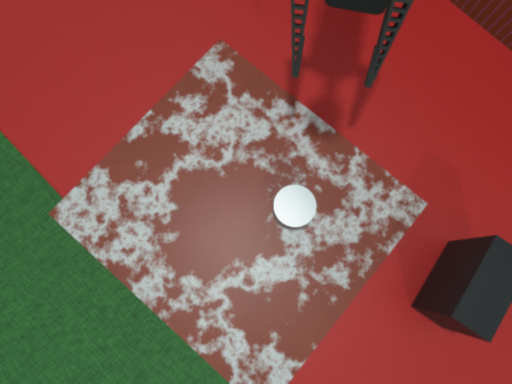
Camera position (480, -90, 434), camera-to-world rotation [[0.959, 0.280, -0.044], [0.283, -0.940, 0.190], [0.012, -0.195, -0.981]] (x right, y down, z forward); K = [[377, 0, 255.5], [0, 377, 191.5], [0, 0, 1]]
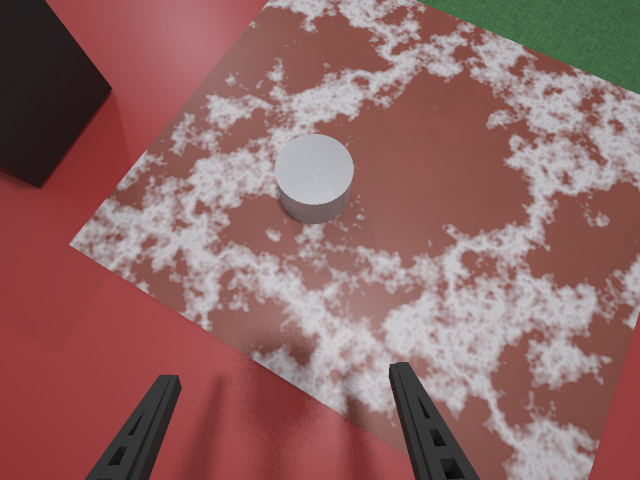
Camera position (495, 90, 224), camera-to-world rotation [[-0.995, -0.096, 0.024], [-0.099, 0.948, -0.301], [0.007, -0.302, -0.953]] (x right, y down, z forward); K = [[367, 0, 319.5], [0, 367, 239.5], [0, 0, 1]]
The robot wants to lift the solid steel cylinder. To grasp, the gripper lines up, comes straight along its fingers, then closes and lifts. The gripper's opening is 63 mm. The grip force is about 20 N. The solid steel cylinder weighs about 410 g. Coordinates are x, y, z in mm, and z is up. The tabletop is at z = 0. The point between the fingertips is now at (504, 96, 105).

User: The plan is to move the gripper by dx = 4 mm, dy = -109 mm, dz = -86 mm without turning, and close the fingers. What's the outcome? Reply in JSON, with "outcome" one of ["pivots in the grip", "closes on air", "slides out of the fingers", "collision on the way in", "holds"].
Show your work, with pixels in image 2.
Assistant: Open fingertips: (262, 181) and (364, 177)
Their height above the table: 20 mm
Way in: clear.
The fingers overlap it by 20 mm from their tips.
Width at the pads: 45 mm
Once gripped, the pads press on it head-on.
Weight: about 410 g
Center of mass: (314, 180)
The pads can hold that.
Answer: {"outcome": "holds"}
